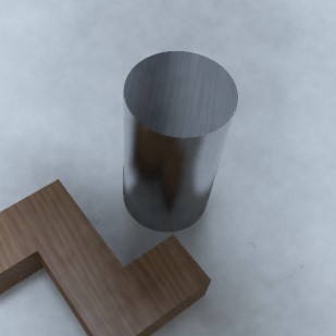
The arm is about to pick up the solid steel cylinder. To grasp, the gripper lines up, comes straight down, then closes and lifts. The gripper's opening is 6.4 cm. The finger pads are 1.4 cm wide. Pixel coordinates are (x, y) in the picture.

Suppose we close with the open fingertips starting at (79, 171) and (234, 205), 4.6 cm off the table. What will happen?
It slips out as the fingers close.
